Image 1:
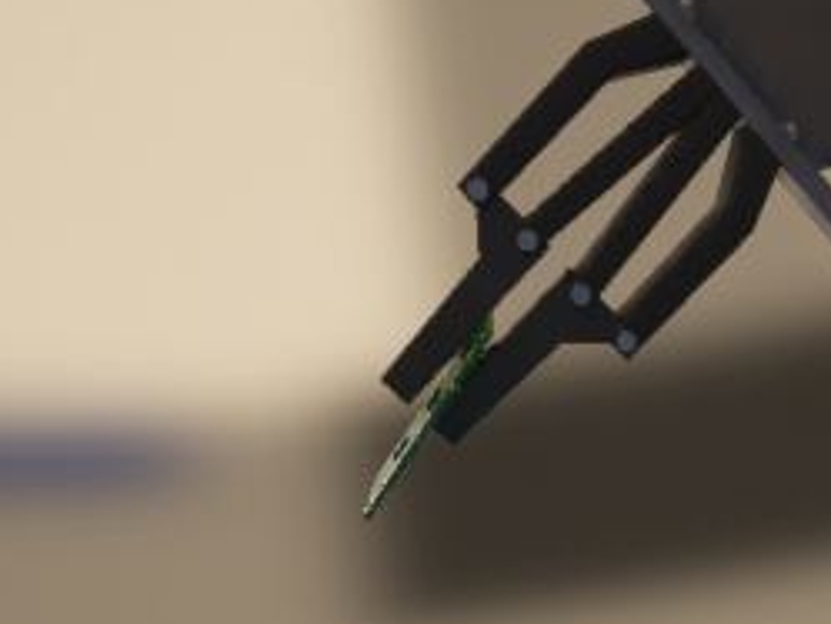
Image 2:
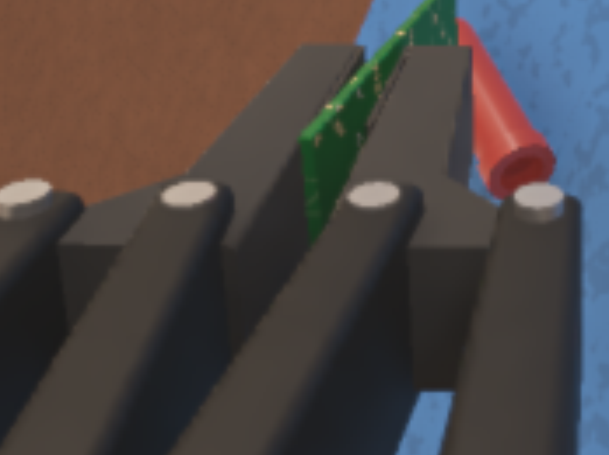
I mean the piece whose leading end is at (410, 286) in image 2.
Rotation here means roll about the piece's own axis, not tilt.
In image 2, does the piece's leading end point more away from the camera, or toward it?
away
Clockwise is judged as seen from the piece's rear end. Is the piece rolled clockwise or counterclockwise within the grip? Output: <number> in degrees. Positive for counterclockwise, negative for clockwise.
-9
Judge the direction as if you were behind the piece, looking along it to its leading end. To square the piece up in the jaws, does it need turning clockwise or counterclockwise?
counterclockwise
